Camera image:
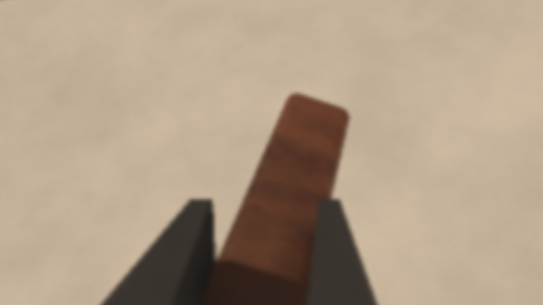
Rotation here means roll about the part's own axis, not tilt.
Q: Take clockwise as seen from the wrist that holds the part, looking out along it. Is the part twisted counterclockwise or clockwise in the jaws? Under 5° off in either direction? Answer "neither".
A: clockwise
